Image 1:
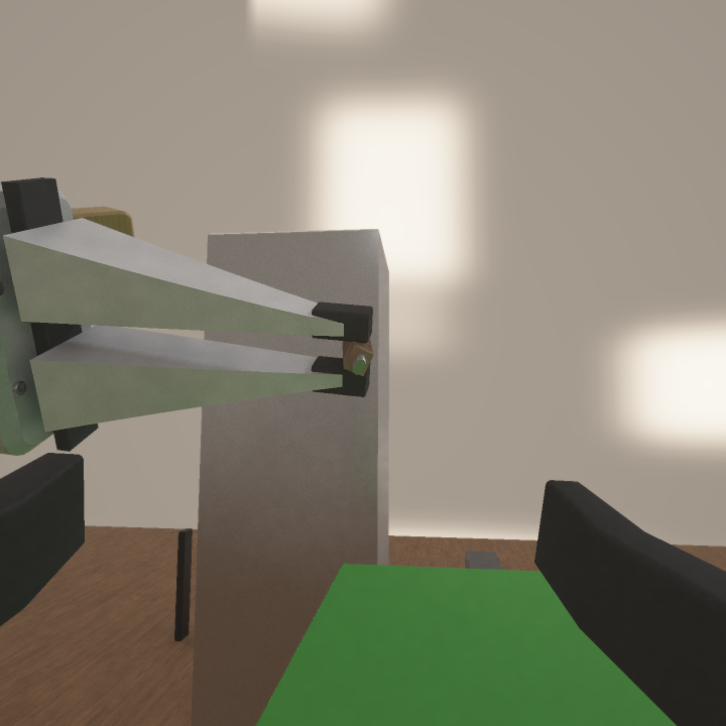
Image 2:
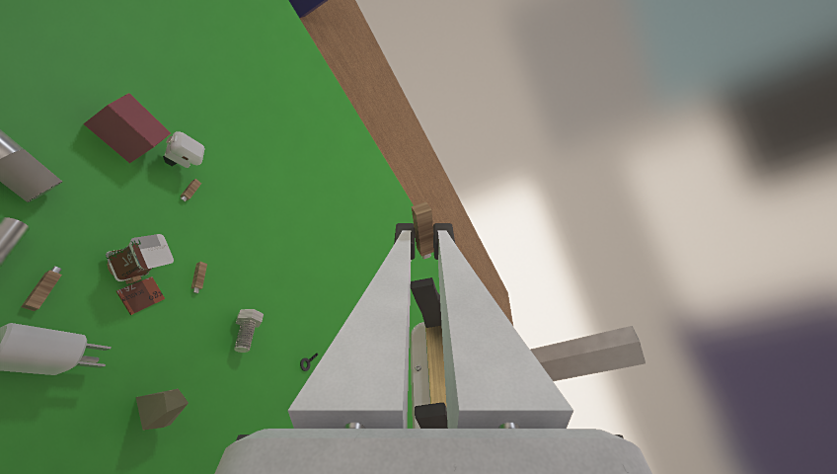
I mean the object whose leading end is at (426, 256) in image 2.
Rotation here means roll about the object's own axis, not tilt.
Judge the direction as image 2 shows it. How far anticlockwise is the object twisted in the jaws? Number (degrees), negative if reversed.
+22
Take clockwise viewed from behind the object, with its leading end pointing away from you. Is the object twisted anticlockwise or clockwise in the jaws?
anticlockwise
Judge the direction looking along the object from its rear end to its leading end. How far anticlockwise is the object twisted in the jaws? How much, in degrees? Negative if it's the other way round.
+22
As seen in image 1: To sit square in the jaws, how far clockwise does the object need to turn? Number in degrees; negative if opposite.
-22
